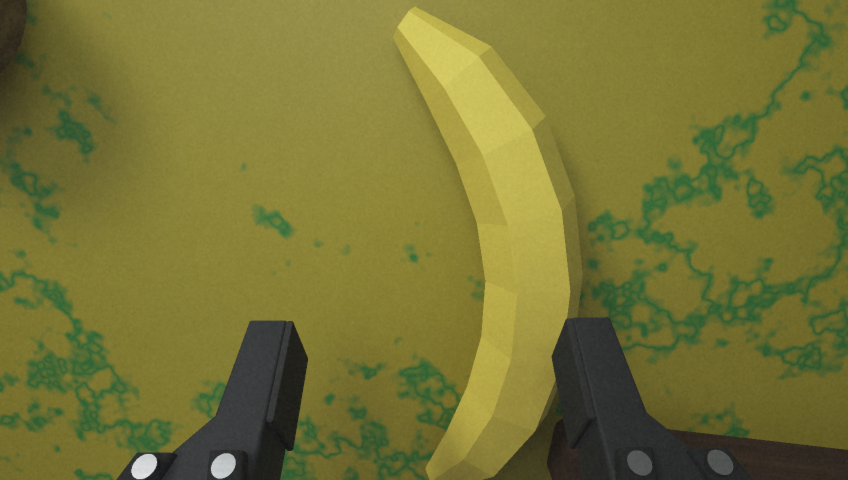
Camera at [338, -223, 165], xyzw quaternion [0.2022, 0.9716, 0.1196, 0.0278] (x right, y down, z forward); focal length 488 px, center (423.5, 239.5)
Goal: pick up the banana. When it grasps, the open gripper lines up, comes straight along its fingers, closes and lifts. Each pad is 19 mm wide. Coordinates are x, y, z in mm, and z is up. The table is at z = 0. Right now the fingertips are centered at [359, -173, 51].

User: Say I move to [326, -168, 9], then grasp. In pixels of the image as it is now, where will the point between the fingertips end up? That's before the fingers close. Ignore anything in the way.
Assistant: [526, 258]

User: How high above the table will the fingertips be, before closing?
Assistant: 9 mm

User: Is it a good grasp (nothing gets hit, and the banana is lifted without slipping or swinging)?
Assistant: Yes

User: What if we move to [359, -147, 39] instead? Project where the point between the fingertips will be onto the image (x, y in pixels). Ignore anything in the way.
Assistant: [463, 396]

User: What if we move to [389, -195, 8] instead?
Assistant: [319, 259]

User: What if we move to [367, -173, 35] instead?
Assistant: [402, 325]

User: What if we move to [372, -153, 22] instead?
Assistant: [416, 366]

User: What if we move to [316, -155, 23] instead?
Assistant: [578, 295]

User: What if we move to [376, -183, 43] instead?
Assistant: [354, 316]
